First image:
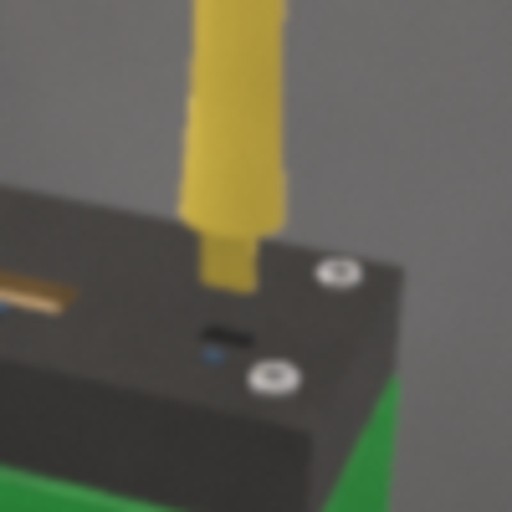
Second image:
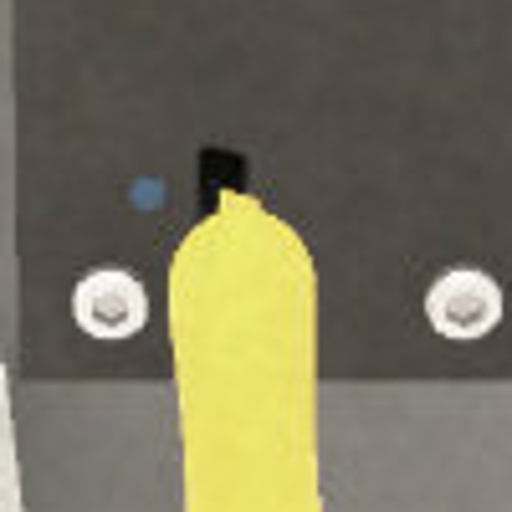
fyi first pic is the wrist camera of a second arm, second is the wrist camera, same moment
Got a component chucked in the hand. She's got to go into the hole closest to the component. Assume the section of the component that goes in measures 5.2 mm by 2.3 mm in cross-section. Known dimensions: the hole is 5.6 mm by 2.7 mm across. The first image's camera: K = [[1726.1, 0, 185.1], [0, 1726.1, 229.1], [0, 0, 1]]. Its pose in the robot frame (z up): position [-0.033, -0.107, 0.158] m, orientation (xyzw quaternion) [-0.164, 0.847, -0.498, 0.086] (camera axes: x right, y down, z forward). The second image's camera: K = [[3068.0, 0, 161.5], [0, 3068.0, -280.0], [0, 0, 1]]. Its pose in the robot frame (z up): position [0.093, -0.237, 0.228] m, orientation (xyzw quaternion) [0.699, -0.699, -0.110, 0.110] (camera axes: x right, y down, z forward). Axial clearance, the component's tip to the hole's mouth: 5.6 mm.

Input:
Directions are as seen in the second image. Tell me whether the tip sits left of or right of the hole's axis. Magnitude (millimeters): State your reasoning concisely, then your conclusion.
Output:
Tip at [238, 230], hole at [223, 191]
Gap along the axis ≈ 5.6 mm
Pushed straight in, it lands at [236, 185]
Its miss has a component of 13.5 px right
Scale that way ≈ 17.26 px/mm
Offset = 13.5 / 17.26 = 0.8 mm
=> right, 0.8 mm
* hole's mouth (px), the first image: [228, 335]
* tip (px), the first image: [229, 282]
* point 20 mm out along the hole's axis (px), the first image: [235, 151]
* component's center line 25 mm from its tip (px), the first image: [238, 41]
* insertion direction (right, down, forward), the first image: [-0.02, 0.87, 0.49]
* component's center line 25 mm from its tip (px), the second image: [250, 470]
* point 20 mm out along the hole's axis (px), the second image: [230, 366]
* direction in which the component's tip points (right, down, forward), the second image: [0.00, -0.31, 0.95]
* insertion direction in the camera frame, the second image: [0.00, -0.31, 0.95]
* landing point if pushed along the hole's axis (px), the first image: [228, 331]
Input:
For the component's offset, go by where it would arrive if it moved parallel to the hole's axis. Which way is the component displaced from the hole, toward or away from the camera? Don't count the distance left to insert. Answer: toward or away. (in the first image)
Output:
away
